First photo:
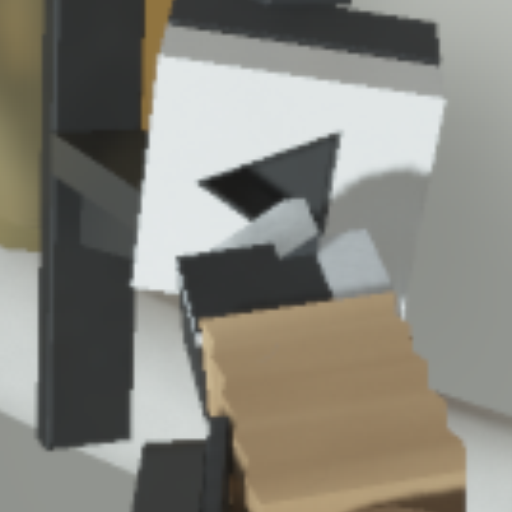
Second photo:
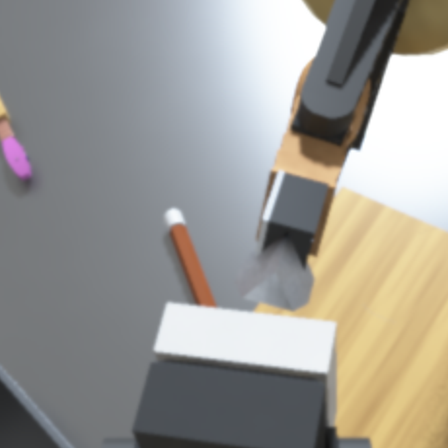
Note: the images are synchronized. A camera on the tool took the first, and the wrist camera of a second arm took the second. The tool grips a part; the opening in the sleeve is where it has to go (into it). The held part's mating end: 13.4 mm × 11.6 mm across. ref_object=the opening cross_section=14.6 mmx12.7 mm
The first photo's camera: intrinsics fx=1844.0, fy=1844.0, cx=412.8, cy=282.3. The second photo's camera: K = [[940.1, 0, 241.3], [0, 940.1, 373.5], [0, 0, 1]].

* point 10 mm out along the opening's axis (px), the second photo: (268, 309)
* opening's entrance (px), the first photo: (284, 195)
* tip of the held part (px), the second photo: (270, 294)
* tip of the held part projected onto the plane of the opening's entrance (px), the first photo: (265, 192)

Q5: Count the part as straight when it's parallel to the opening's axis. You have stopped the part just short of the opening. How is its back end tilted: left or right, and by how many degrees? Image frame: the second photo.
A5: Right, 3°

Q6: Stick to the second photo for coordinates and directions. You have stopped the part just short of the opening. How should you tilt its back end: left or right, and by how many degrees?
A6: Left, 3°

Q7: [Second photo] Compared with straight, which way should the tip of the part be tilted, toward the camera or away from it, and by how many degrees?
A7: Away from the camera, 12°

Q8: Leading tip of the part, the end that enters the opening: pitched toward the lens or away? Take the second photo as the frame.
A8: Toward the lens

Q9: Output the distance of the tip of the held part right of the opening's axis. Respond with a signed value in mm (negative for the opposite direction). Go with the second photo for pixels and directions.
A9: 0

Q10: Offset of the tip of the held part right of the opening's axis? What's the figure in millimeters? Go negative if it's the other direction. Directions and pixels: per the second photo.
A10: 0

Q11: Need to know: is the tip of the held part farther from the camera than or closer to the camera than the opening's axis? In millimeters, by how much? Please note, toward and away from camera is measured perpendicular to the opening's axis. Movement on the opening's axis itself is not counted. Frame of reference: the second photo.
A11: 2 mm closer

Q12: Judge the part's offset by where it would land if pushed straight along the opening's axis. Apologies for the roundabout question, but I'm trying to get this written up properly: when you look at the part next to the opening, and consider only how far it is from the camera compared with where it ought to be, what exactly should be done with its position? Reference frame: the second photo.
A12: Move it farther from the camera
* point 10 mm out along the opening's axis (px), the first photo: (281, 239)
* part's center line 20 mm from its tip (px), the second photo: (293, 219)

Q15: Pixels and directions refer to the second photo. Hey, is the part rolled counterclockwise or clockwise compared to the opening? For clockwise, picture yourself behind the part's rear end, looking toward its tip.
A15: counterclockwise
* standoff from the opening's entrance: 12 mm
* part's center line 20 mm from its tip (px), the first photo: (299, 356)
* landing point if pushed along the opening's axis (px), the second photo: (257, 353)
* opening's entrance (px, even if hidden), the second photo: (257, 359)
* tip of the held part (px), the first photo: (260, 244)

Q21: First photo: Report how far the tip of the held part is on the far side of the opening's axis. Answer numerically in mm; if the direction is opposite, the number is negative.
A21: 0

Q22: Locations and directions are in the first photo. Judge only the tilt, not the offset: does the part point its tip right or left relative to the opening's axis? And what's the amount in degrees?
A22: 13 deg left

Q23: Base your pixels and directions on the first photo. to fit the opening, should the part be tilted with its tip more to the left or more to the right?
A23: right
